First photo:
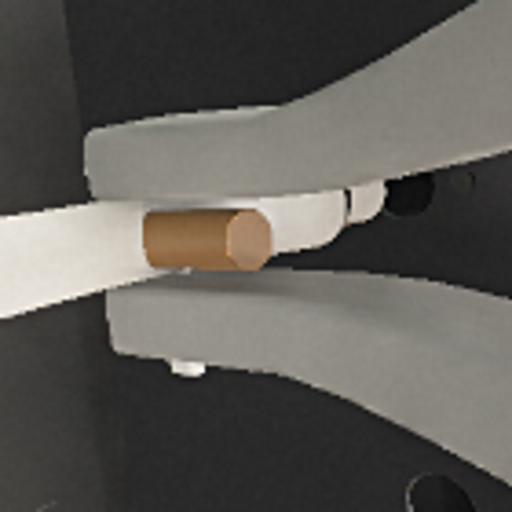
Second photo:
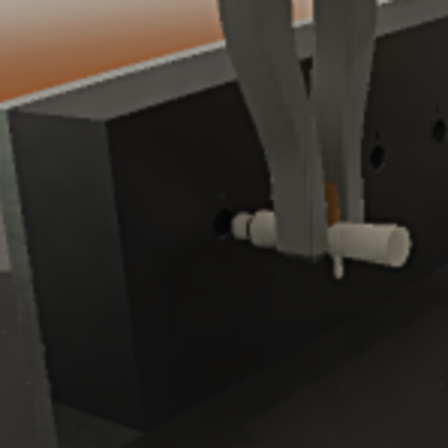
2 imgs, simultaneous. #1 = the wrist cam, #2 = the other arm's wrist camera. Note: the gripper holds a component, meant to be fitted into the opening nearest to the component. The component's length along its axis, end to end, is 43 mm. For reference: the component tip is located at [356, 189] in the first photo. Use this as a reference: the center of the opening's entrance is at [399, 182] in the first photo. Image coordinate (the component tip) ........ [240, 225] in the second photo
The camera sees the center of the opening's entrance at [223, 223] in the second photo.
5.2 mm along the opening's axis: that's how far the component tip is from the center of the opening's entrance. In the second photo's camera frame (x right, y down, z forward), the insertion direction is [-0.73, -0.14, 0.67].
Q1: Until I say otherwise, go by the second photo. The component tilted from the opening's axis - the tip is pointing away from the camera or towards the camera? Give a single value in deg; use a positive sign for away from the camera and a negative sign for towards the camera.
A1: 2
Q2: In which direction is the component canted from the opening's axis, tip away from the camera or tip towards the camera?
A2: Away
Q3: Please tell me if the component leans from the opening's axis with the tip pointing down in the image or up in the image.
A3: Down
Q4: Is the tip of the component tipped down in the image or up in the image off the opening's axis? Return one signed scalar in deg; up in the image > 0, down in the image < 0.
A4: -2
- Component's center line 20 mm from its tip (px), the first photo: [186, 226]
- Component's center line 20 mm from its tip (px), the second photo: [309, 234]
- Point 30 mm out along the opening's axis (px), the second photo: [328, 242]
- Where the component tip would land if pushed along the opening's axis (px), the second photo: [223, 222]
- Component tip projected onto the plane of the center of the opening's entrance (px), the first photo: [400, 179]
